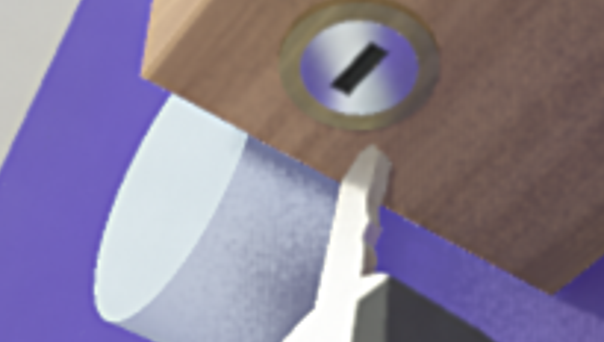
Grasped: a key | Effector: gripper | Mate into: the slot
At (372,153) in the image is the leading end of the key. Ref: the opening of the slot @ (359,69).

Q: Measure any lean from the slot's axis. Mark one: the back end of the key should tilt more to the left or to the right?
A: right

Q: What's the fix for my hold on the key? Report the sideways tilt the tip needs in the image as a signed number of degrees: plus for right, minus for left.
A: -7°

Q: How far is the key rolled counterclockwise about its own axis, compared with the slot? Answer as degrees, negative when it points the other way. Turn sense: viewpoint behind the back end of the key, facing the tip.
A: -5

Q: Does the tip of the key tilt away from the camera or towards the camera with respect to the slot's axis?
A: away

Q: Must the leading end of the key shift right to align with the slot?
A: no

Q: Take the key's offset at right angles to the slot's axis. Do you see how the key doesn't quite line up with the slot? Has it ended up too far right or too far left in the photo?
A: It's ended up too far right.

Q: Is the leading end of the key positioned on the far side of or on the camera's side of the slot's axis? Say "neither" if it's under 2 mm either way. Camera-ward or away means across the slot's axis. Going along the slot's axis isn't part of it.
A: far side

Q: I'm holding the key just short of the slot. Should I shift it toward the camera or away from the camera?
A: I should shift it toward the camera.

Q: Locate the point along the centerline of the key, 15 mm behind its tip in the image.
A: (355,241)

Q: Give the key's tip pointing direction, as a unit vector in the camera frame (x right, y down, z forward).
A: [0.13, -0.70, 0.70]

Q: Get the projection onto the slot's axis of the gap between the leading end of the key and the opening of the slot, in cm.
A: 0.18

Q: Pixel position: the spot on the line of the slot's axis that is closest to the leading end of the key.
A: (359,79)

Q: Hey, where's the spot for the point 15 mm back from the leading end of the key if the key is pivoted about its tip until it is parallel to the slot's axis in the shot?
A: (373,246)

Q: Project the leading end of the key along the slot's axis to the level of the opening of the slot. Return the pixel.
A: (372,143)

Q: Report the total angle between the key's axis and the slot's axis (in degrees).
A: 8
